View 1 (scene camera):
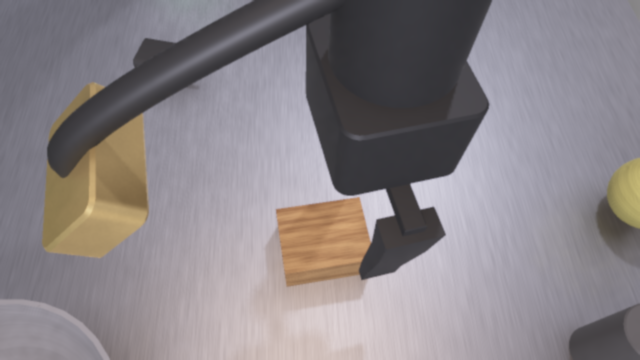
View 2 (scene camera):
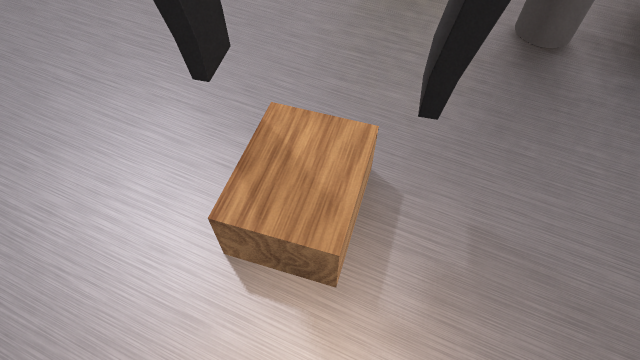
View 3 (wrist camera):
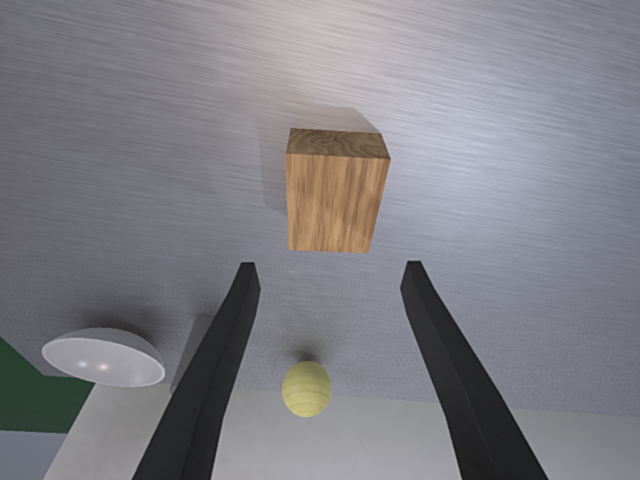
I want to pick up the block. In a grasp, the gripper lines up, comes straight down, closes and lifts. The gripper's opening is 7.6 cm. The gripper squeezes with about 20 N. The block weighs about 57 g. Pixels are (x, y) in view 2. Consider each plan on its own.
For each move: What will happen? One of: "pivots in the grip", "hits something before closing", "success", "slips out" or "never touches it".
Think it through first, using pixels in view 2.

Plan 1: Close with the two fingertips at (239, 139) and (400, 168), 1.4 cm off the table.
Way in: clear.
The fingers overlap it by 1.7 cm from their tips.
Width at the pads: 5.0 cm
Once gripped, the pads press on it head-on.
Weight: about 57 g
Center of mass: (301, 189), 2.4 cm horizontally from the middle of where it's gripped
The pads can hold that.
Answer: success

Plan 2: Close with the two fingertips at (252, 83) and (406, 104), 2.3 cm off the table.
Way in: clear.
Between the pads: nothing. They close 0.7 cm to the side of it.
Answer: never touches it
